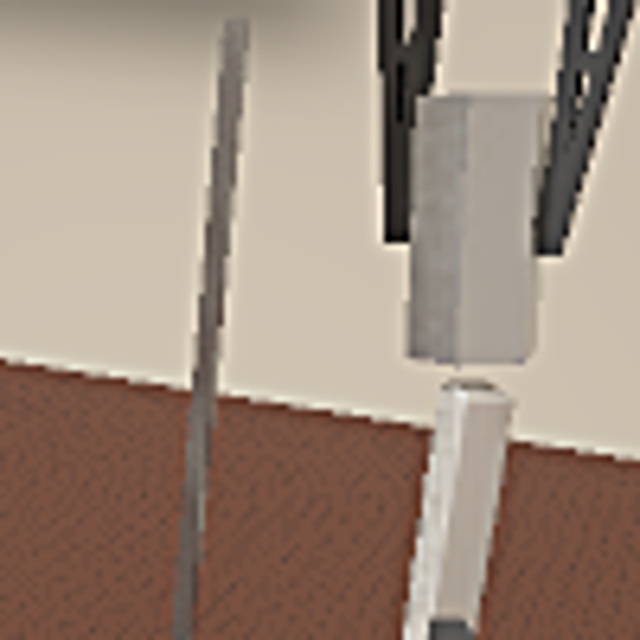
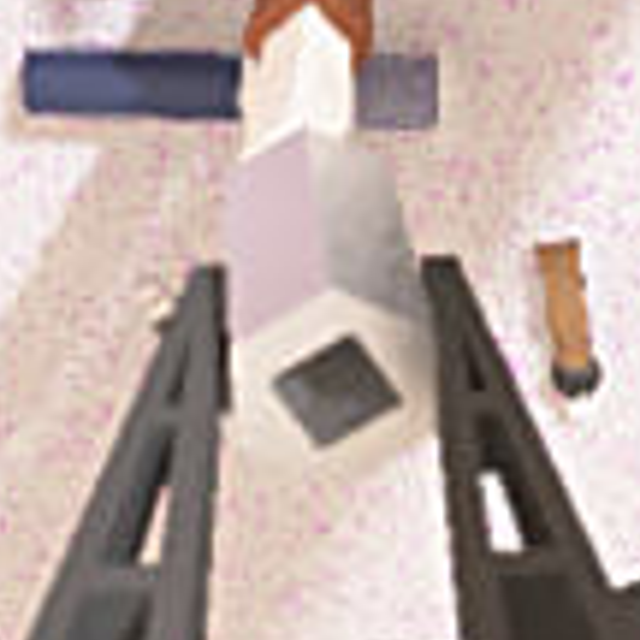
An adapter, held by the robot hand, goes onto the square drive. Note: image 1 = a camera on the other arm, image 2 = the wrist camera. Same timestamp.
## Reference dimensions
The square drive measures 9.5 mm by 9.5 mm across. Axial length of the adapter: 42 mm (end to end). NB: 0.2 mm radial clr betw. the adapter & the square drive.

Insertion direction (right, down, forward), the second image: [0.03, -0.43, 0.90]
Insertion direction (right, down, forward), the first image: [-0.08, 0.93, 0.37]
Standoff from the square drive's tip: 0.0042 m
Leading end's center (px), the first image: (471, 357)
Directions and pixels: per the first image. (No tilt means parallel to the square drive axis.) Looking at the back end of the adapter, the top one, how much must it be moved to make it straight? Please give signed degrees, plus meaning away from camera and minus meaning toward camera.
-2°
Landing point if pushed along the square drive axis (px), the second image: (310, 194)
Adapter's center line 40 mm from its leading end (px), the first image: (483, 105)
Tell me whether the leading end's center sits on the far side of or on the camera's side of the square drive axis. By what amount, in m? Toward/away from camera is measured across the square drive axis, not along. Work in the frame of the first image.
Far side, 0.0033 m
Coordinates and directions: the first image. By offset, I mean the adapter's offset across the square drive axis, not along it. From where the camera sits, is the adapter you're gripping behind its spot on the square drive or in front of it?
Behind
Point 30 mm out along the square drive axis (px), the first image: (507, 202)
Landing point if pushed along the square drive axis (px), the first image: (467, 381)
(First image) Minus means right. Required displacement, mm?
-1.9 mm
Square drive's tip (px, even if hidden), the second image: (288, 172)
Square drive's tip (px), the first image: (478, 387)
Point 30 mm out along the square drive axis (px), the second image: (271, 284)
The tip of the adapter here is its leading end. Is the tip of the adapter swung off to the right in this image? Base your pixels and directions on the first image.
Yes.
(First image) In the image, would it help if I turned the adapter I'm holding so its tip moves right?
No
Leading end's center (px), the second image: (308, 208)
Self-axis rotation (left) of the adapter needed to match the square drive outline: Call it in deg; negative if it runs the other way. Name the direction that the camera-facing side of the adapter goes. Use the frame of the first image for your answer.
-10
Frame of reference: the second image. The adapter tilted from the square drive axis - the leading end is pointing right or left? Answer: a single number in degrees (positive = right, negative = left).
-6
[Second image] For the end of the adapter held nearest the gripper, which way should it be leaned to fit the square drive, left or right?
left
